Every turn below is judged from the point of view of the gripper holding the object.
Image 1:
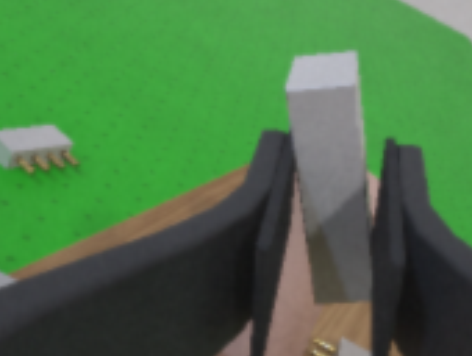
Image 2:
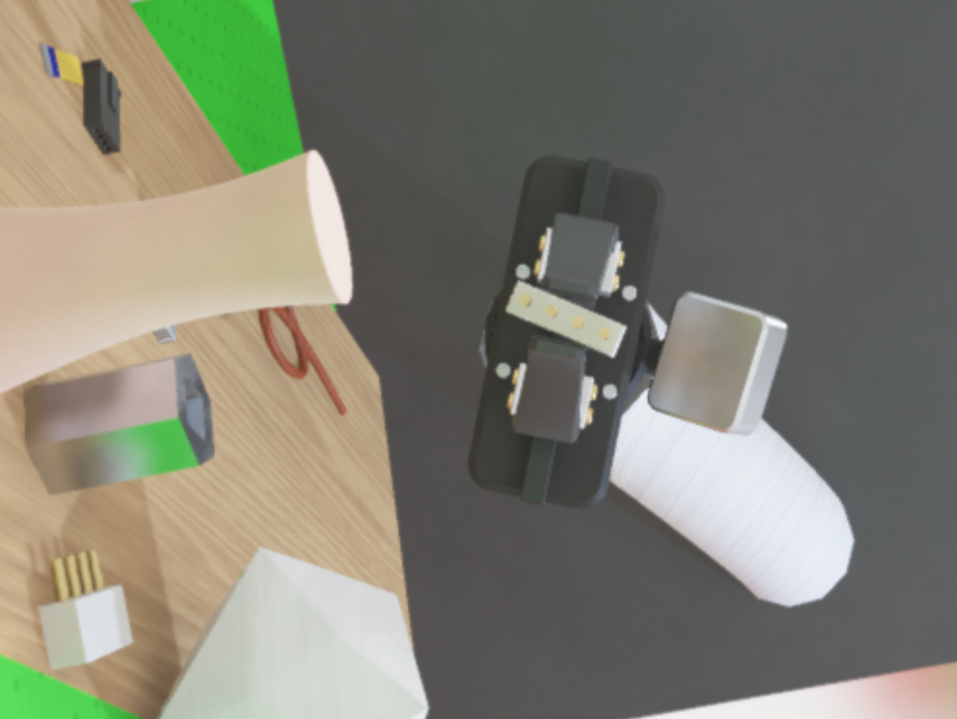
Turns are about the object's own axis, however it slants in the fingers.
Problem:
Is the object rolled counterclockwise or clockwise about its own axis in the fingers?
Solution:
Counterclockwise
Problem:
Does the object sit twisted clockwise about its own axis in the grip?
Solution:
No
